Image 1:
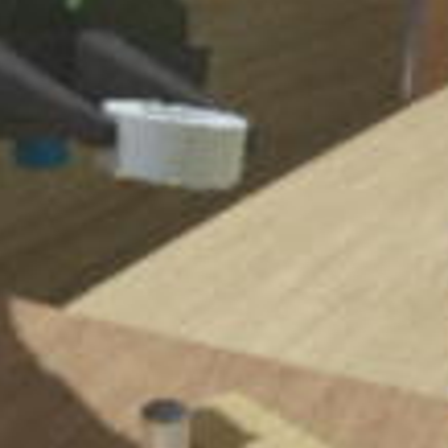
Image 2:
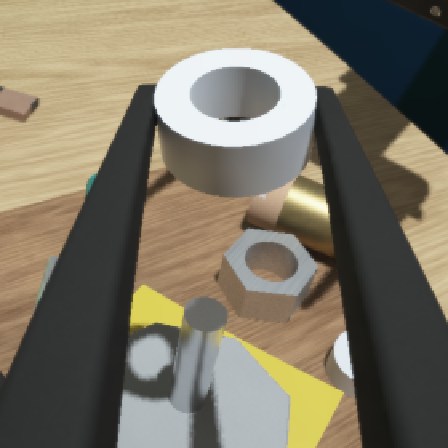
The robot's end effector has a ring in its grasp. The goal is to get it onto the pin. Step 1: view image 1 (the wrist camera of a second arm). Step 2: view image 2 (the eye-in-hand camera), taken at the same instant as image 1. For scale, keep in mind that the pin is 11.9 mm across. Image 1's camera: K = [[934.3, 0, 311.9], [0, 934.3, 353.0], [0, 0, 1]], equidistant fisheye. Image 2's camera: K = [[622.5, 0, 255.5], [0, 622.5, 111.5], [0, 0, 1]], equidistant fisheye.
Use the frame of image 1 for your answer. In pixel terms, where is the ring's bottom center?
(167, 172)
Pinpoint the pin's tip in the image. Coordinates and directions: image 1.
(164, 411)
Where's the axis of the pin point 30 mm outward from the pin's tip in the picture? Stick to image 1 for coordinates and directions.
(163, 297)
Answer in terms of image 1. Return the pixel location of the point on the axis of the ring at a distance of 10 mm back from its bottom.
(173, 126)
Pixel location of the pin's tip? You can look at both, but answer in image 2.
(205, 313)
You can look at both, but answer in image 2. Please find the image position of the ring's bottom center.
(236, 143)
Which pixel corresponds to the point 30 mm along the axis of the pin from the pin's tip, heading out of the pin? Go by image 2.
(223, 237)
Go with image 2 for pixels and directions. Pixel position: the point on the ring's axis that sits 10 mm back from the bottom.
(235, 104)
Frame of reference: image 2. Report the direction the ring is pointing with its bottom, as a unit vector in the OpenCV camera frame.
[0.00, 0.78, 0.62]
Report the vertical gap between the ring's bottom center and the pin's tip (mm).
59
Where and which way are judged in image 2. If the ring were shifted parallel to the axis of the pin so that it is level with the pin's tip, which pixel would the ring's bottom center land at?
(198, 318)
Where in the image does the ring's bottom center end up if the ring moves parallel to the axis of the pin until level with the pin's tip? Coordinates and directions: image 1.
(167, 405)
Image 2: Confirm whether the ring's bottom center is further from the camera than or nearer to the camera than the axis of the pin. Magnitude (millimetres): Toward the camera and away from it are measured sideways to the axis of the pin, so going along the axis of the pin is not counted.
2 mm nearer
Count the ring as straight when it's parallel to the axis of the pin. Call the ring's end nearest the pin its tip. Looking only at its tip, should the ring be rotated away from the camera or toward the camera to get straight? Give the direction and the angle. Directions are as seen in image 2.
Toward the camera, 6°
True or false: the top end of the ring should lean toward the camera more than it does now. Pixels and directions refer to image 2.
False
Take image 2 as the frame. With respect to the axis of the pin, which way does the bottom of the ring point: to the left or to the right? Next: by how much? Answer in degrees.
10 degrees right
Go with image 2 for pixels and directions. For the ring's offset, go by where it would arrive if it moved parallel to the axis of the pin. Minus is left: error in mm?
-2 mm
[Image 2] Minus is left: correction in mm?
2 mm
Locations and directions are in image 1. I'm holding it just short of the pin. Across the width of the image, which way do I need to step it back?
To the left.
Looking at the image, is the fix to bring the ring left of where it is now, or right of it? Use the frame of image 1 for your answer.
The fix is to bring it left.
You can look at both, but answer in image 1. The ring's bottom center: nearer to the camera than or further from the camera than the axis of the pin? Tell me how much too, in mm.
2 mm further
